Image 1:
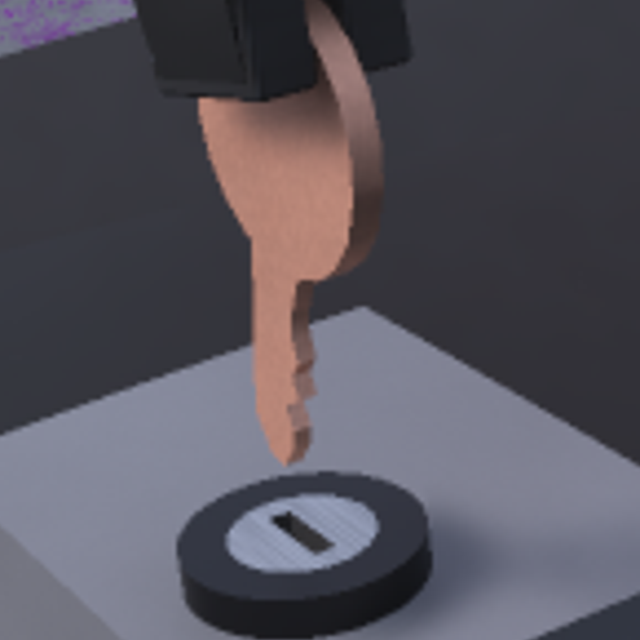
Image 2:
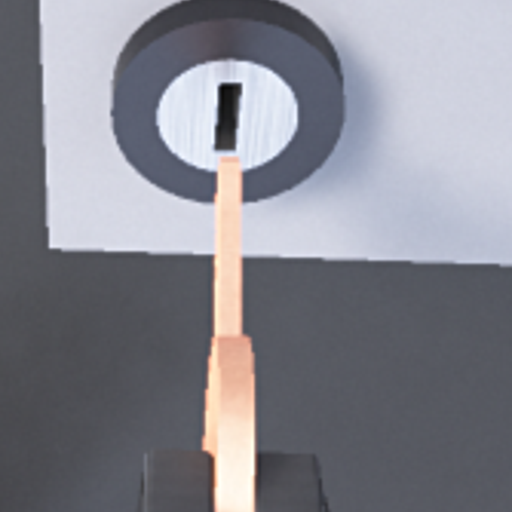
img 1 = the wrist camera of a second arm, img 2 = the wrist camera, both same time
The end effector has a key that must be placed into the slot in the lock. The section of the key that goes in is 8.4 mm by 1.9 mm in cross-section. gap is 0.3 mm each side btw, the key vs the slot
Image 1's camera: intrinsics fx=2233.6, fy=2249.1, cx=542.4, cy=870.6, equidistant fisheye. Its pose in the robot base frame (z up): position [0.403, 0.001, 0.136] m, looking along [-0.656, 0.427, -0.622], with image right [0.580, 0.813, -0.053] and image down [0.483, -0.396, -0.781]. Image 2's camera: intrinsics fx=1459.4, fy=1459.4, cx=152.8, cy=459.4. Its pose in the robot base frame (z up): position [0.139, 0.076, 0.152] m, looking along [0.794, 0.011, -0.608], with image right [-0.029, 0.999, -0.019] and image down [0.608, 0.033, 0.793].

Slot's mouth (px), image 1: (301, 533)
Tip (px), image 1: (287, 455)
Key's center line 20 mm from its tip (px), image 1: (285, 275)
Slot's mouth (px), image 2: (227, 117)
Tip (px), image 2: (228, 164)
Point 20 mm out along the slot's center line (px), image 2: (230, 255)
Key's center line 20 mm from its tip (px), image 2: (226, 338)
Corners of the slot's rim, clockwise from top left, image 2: (218, 82), (242, 82), (236, 151), (213, 151)
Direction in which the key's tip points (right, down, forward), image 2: [0.03, -0.90, 0.43]
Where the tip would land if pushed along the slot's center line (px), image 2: (227, 111)
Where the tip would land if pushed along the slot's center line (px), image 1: (297, 530)
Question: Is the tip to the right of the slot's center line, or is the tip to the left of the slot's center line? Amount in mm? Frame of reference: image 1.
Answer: 0 mm
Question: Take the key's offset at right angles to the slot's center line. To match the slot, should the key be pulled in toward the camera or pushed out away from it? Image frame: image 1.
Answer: Pulled in
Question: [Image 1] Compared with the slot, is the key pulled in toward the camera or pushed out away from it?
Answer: Pushed out
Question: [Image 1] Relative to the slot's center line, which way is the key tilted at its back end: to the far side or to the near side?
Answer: Near side
